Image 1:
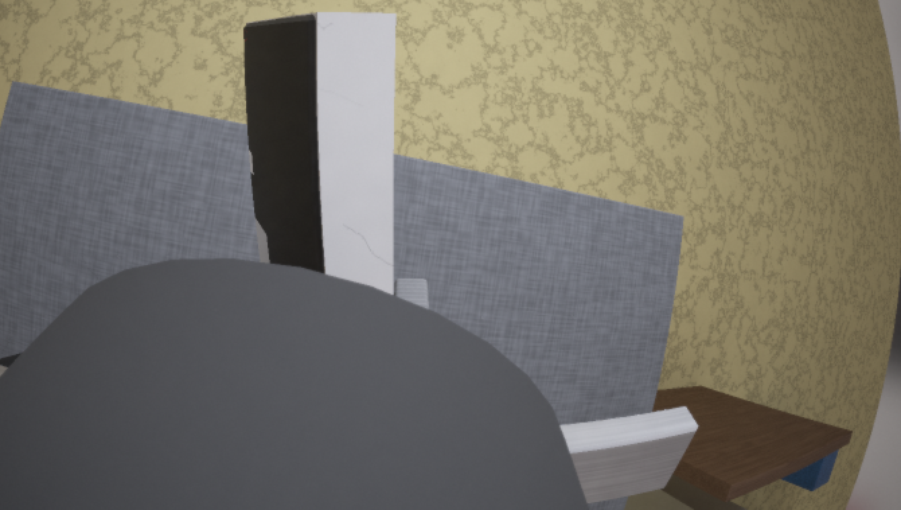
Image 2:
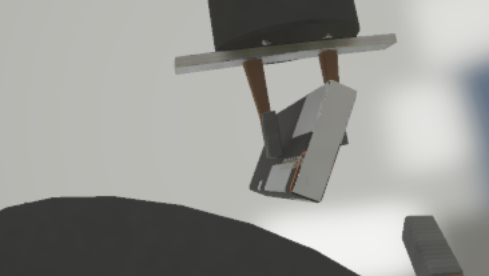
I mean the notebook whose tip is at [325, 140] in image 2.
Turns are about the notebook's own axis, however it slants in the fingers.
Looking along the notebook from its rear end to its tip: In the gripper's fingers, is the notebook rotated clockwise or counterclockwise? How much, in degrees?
Counterclockwise, 31°
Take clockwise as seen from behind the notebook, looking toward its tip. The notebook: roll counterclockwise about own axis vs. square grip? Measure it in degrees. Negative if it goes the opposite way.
31
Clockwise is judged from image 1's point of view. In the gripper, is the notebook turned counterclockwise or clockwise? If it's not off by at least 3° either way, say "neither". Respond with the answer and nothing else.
Counterclockwise
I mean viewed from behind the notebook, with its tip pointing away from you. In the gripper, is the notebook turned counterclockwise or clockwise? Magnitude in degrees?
Counterclockwise, 31°
